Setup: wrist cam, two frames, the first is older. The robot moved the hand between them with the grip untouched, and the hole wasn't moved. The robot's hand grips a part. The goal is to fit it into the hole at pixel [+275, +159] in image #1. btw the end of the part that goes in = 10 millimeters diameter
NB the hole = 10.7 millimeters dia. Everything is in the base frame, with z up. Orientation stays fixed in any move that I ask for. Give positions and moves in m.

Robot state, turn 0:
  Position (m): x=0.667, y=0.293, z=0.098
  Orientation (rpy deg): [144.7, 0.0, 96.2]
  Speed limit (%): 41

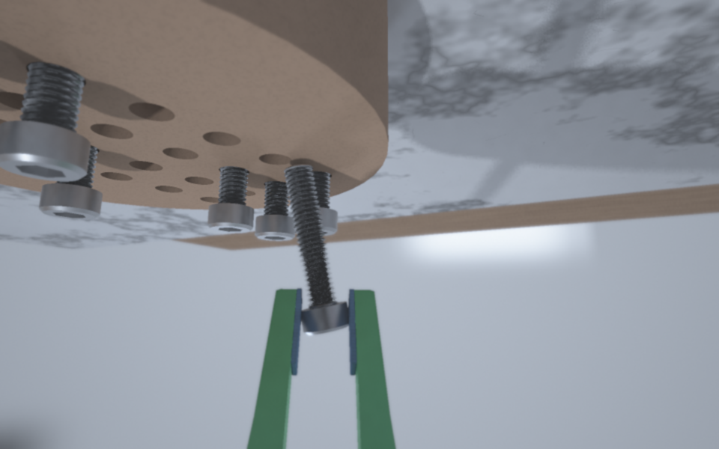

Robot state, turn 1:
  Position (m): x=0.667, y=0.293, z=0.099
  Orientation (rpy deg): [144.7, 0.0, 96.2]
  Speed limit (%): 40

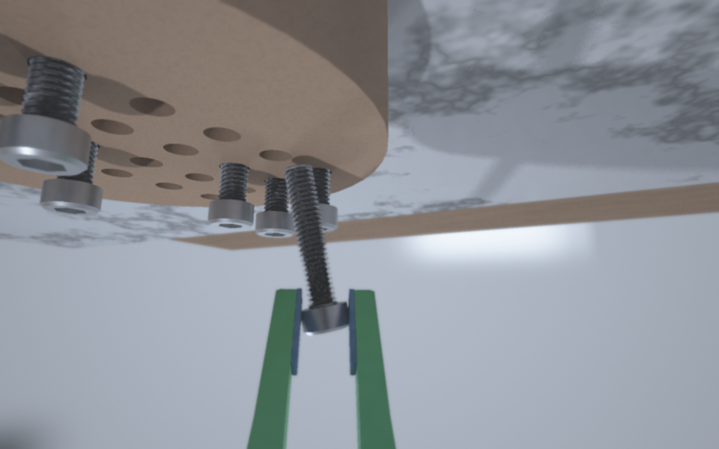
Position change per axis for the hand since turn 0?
x=0.000, y=0.000, z=0.001
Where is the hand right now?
x=0.667, y=0.293, z=0.099
